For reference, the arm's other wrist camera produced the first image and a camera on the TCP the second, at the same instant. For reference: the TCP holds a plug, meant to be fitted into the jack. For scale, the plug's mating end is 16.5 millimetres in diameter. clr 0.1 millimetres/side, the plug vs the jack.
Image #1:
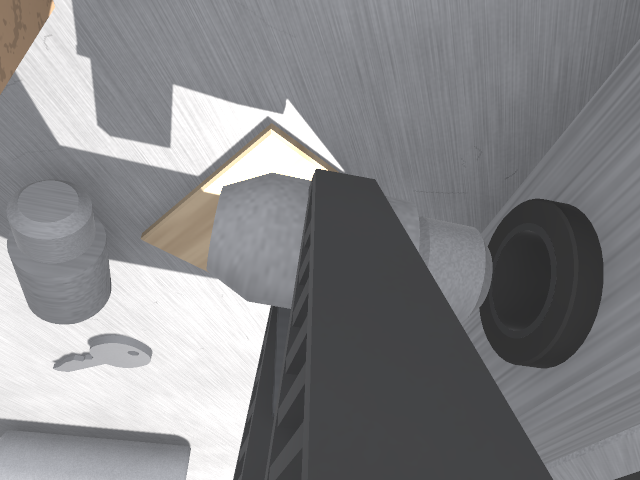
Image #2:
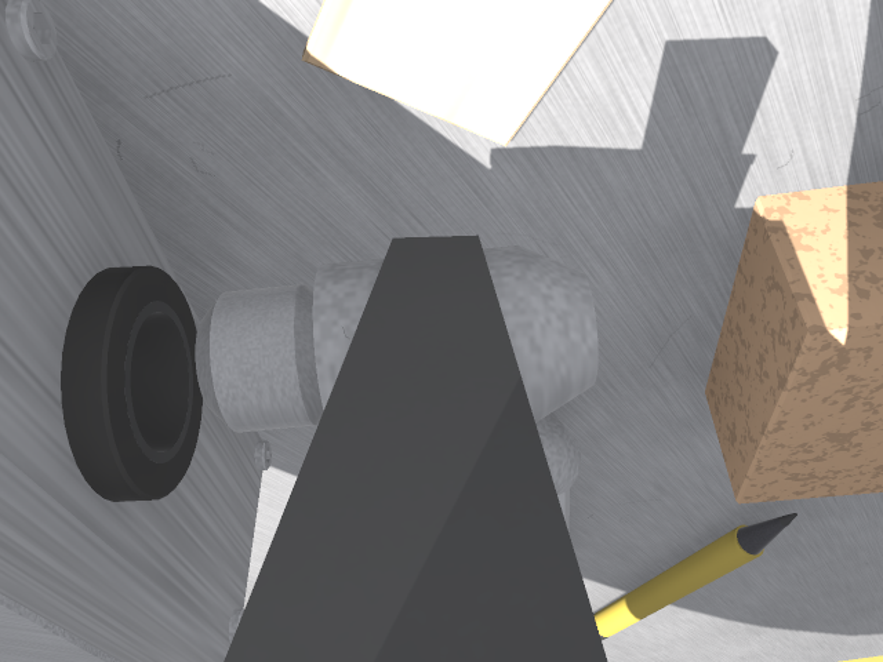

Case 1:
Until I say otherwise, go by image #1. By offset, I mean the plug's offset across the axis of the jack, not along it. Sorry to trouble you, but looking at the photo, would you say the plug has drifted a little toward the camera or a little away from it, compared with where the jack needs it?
away
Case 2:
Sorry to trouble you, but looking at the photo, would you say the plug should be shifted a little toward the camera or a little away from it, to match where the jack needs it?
toward
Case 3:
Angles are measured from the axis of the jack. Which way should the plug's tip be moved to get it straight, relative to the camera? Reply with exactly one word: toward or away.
away
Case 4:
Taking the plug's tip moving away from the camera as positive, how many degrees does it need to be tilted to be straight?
2°
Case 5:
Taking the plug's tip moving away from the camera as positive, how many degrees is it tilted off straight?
-2°
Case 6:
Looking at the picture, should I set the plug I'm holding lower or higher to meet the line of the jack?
higher
